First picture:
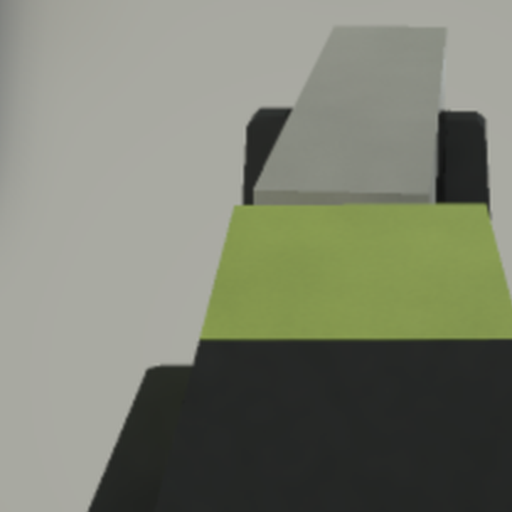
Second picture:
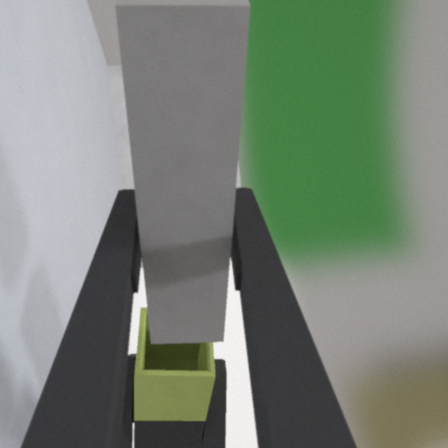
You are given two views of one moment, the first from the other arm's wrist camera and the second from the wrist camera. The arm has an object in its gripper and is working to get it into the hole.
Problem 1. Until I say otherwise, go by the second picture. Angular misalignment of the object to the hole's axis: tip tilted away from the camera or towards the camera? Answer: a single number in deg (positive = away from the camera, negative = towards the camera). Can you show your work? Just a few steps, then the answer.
Tip at (187, 312)
50 mm back along its center line: (185, 213)
If it were straight, that would be at (199, 212)
The difference has a component of 1.5 px towards the camera
At about 2.14 px/mm, that's 1.5 / 2.14 = 0.7 mm
Its back end leans asin(0.7 / 50) = 1° that way, so its tip points away from the camera
Final answer: 1

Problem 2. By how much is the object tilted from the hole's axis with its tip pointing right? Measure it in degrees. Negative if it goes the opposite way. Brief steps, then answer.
Tip at (187, 312)
50 mm back along its center line: (185, 213)
If it were straight, that would be at (199, 212)
The difference has a component of 13.9 px left
At about 3.25 px/mm, that's 13.9 / 3.25 = 4.3 mm
Its back end leans asin(4.3 / 50) = 5° that way, so its tip points right
Final answer: 5

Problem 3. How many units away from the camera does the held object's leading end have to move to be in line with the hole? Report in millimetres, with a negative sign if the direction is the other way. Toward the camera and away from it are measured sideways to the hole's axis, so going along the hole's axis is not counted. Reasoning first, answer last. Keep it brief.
Tip at (187, 312), hole at (175, 339)
Gap along the axis ≈ 24.4 mm
Pushed straight in, it lands at (182, 348)
Its miss has a component of 8.0 px towards the camera
Scale that way ≈ 2.16 px/mm
Offset = 8.0 / 2.16 = 3.7 mm
Final answer: 3.7

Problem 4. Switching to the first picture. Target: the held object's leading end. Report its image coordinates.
(341, 274)

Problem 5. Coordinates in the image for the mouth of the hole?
(360, 319)

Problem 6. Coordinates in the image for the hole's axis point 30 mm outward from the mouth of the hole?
(359, 235)

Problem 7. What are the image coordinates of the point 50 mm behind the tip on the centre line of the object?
(367, 170)

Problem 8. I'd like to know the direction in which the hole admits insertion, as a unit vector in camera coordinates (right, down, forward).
[-0.01, 0.47, -0.88]

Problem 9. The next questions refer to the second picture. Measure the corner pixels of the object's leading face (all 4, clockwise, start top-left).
(154, 285), (218, 284), (223, 342), (150, 343)

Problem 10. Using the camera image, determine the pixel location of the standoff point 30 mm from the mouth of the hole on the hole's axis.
(180, 293)

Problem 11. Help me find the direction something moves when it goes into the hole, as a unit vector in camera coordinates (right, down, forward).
[-0.10, 0.79, 0.61]

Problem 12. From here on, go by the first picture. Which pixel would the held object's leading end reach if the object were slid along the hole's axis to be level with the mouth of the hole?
(338, 346)

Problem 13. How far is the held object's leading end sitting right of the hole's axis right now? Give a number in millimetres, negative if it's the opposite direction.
-2.8

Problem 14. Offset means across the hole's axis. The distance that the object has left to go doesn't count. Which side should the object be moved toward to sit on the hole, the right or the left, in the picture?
right
